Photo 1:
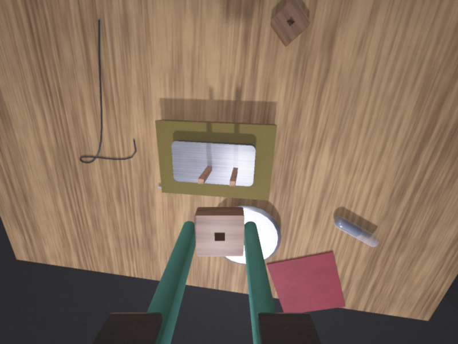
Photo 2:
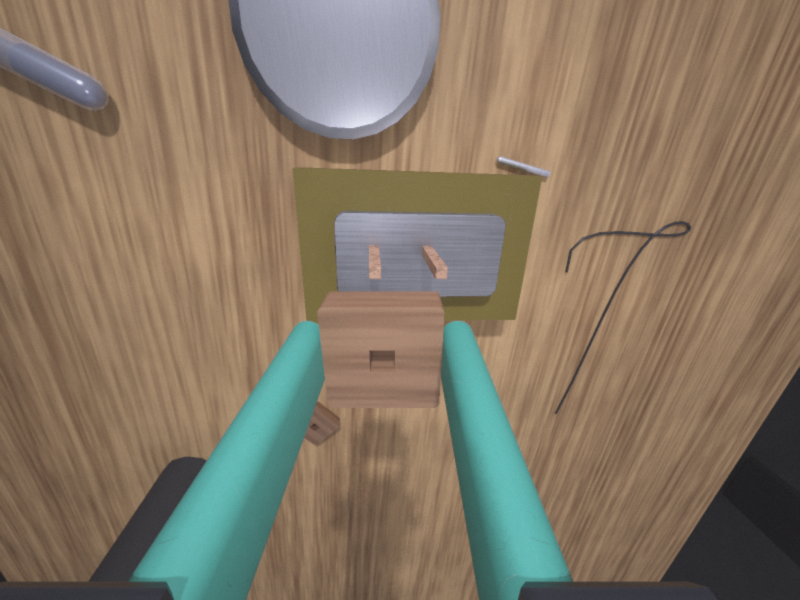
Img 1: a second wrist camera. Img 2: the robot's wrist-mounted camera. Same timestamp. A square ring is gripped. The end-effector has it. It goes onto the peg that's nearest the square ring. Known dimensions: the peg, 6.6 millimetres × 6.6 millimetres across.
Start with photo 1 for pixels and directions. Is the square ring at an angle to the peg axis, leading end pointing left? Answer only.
yes

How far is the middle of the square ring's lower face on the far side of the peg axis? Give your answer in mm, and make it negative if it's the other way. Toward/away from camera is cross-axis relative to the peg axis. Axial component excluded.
4

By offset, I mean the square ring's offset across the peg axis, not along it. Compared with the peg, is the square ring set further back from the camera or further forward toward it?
Further back

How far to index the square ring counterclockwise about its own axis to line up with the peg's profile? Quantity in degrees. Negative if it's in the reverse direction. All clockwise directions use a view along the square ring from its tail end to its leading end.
-2

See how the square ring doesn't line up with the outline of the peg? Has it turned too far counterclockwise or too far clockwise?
counterclockwise
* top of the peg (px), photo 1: (232, 183)
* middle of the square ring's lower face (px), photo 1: (220, 226)
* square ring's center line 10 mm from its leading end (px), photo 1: (219, 235)
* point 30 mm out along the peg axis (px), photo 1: (229, 194)
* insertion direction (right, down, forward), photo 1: [0.10, -0.32, 0.94]
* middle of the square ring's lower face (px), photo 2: (384, 340)
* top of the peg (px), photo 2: (374, 273)
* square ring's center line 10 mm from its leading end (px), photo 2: (382, 357)
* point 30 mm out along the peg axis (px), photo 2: (375, 294)
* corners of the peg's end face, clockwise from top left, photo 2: (369, 268), (380, 268), (380, 278), (369, 278)
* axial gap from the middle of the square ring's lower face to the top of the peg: 79 mm
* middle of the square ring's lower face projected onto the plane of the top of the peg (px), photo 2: (378, 267)
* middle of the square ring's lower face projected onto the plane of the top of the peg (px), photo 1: (230, 186)

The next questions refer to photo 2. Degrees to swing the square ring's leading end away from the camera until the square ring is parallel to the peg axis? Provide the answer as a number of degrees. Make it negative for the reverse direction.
0
